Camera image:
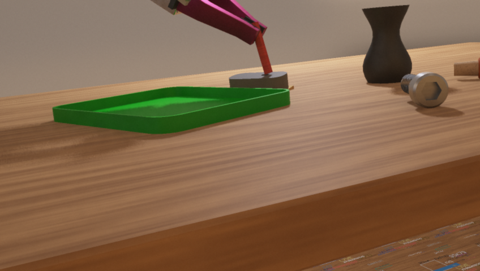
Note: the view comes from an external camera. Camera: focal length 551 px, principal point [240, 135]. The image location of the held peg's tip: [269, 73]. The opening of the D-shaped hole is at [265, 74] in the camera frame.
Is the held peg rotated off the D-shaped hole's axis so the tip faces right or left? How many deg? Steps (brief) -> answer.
Tip at [269, 73]
50 mm back along its center line: [254, 24]
If it were straight, that would be at [263, 22]
The difference has a component of 8.8 px left
At about 1.02 px/mm, that's 8.8 / 1.02 = 8.6 mm
Its back end leans asin(8.6 / 50) = 10° that way, so its tip points right
=> right, 10°
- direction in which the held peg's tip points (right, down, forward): [0.29, 0.95, 0.13]
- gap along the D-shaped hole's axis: 2.1 mm
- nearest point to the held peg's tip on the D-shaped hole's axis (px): [265, 72]
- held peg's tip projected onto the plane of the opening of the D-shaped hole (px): [269, 75]
